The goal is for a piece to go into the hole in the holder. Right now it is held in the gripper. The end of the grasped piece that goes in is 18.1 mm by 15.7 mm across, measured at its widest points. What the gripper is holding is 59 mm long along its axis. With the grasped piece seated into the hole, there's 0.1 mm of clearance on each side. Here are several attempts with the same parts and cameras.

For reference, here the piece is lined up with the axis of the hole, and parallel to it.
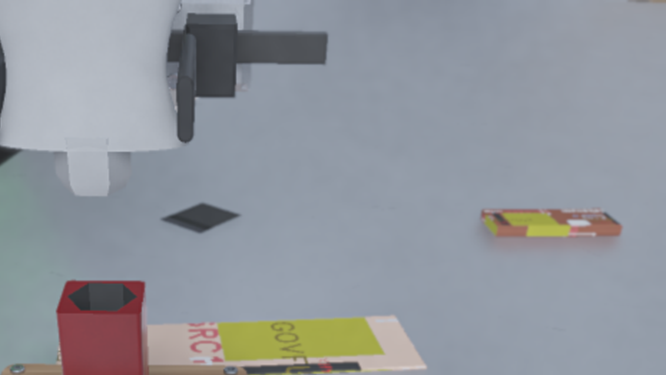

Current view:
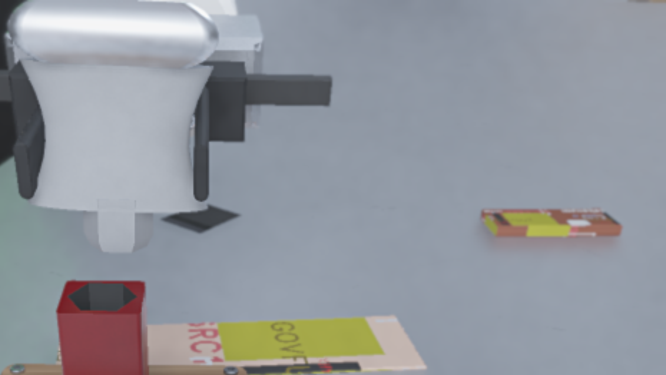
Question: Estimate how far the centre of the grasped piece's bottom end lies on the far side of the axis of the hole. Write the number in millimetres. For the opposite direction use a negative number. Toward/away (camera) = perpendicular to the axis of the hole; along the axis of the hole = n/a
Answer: 8.2

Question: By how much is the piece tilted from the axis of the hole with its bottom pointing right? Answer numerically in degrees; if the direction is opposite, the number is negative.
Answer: -3

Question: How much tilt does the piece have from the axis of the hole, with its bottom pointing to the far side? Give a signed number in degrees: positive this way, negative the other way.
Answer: -7

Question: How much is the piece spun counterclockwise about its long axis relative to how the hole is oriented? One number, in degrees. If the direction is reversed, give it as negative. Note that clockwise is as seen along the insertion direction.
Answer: 2
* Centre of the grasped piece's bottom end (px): (118, 245)
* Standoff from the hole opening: 10.6 mm

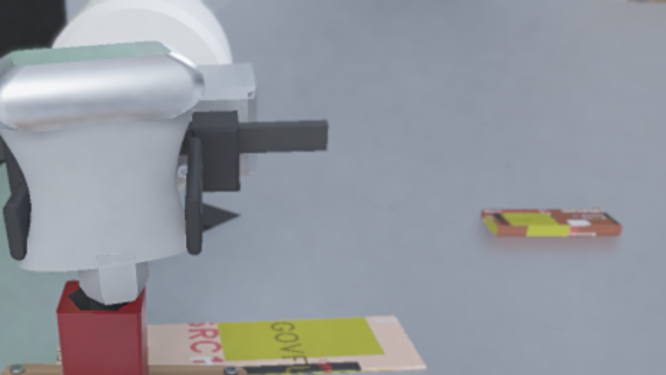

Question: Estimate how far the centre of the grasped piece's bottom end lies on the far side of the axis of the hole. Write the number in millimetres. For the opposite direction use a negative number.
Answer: -0.6

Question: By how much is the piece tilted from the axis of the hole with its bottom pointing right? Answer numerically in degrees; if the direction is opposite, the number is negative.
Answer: 2

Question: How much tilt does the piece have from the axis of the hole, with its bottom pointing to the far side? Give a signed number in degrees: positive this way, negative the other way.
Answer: -1

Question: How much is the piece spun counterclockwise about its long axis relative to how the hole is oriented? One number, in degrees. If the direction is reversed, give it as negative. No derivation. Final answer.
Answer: 15
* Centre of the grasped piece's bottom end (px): (115, 291)
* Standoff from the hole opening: 1.4 mm

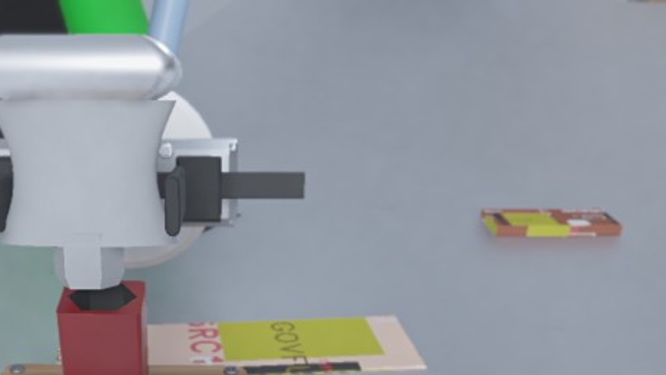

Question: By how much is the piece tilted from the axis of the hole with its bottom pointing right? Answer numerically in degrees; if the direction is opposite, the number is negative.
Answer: -2

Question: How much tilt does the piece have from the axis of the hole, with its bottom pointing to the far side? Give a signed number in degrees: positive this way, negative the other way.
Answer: -15

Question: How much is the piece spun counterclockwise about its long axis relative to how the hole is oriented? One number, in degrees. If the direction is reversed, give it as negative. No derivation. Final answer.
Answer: -3
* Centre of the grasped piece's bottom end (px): (90, 284)
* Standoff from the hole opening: 3.6 mm

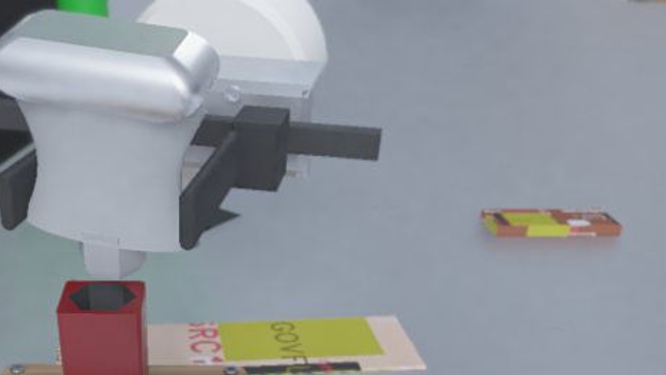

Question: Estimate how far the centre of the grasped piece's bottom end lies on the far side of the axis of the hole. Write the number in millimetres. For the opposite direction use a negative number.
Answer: 3.3

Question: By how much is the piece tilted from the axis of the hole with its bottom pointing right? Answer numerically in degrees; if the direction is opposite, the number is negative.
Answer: -1

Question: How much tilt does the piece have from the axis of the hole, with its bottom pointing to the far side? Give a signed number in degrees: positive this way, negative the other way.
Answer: 10

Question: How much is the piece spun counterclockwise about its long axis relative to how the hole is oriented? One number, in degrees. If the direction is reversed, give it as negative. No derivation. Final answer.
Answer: -14
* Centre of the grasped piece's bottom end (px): (112, 264)
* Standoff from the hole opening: 7.5 mm

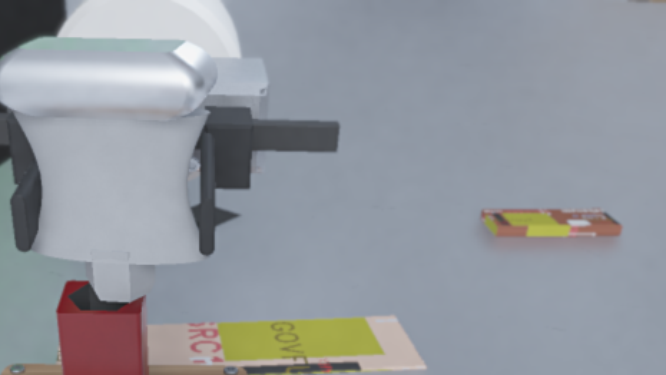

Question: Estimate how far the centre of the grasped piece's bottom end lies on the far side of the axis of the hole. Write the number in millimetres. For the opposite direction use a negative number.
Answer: -4.1

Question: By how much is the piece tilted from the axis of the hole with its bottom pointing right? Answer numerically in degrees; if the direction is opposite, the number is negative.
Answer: 1

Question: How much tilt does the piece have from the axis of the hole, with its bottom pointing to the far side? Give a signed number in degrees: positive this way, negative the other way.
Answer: -2

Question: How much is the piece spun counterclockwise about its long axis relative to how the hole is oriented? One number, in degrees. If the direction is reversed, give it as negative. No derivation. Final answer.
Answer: -9
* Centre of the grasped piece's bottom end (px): (121, 290)
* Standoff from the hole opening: 3.5 mm

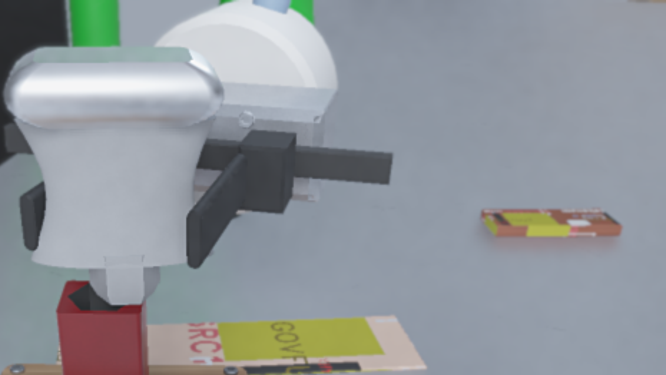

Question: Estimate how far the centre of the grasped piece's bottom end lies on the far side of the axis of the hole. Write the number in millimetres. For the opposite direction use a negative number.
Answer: -0.9

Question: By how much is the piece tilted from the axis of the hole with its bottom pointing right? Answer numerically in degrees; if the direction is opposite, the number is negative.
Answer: 0

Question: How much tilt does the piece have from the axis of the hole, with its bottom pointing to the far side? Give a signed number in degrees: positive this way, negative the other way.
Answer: 0

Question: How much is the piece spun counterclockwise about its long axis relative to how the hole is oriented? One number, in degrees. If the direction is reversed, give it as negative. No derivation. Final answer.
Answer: 6
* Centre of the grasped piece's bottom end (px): (125, 293)
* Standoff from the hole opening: 1.1 mm

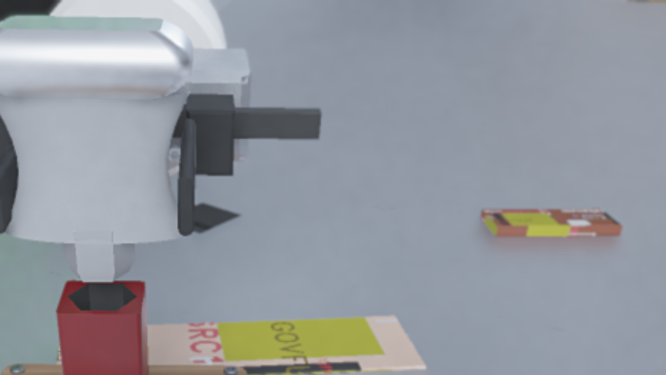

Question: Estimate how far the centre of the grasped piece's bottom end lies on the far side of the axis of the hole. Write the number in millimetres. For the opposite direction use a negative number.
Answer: 0.0

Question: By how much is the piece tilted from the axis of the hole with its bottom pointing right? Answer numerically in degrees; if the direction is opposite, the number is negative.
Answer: 0

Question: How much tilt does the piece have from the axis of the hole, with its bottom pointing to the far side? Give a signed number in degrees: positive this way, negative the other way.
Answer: 0

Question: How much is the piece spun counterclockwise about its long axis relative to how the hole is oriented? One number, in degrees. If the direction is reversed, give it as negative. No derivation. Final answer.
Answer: 0
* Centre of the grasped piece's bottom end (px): (100, 270)
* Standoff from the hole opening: 7.4 mm
